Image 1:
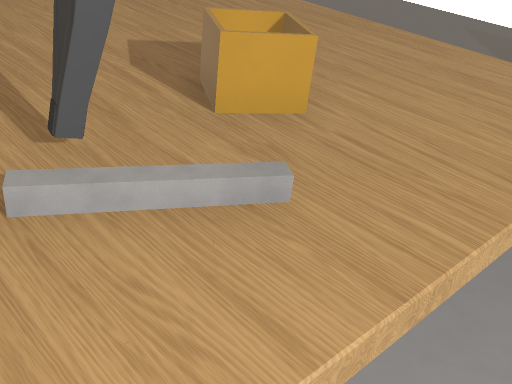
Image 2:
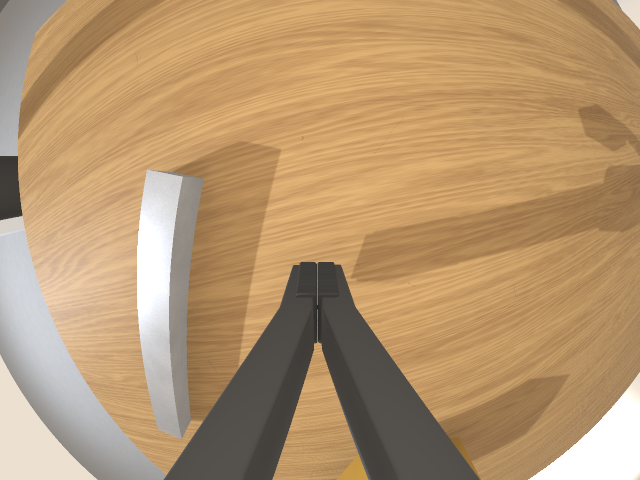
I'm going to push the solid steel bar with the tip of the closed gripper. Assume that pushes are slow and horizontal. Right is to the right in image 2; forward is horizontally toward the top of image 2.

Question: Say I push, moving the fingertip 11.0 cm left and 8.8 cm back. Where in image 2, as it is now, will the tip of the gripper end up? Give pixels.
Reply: (157, 395)

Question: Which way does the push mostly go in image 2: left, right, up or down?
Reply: left

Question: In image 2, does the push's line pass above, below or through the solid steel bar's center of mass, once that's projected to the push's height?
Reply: Below it

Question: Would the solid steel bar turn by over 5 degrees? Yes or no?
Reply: Yes
